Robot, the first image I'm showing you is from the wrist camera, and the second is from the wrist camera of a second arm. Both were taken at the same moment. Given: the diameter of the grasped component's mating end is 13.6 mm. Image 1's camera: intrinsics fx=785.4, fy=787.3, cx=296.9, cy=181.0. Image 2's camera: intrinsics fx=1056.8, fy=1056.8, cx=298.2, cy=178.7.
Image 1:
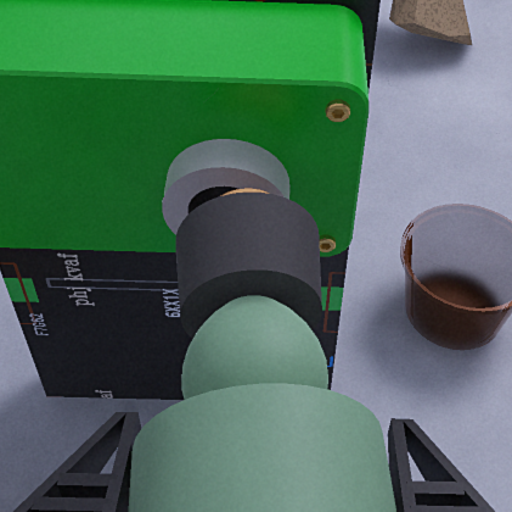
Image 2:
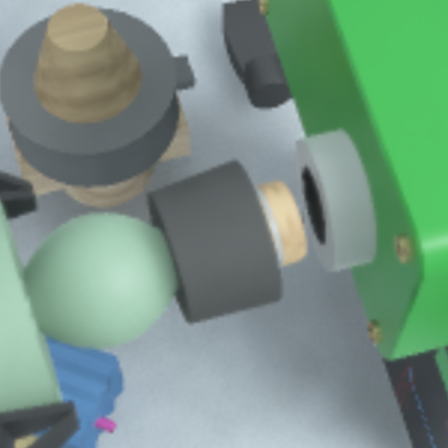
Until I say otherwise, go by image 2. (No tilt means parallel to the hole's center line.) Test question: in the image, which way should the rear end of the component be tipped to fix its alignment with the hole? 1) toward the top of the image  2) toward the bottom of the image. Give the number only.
1

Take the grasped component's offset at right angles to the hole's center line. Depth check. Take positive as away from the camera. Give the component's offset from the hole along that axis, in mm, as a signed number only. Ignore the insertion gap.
-6.7

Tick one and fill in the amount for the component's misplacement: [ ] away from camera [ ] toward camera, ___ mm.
Toward camera, 6.7 mm

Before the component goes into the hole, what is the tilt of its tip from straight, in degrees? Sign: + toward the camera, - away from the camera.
-2.8°

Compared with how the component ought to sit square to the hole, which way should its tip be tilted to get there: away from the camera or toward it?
Toward it

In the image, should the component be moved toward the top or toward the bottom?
Top

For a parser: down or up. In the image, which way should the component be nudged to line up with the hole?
up
